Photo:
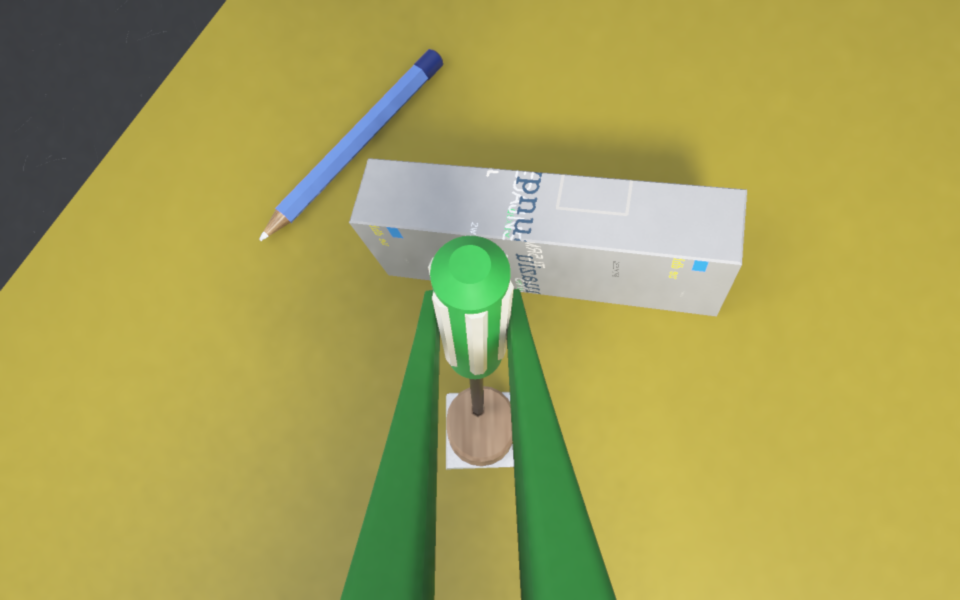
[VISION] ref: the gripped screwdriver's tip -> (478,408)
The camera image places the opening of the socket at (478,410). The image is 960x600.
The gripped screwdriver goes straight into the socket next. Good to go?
Yes. It's lined up and straight, so guide it straight in.
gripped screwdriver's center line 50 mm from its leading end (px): (476,372)
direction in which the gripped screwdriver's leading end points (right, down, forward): [0.01, 0.34, 0.94]
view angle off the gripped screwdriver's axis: 10 degrees
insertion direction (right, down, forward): [0.00, 0.37, 0.93]
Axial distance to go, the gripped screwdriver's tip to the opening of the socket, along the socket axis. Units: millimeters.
Hard to tell from nearly end-on: probably 0 to 12 mm. A look from the side would help.
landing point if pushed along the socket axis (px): (478,410)
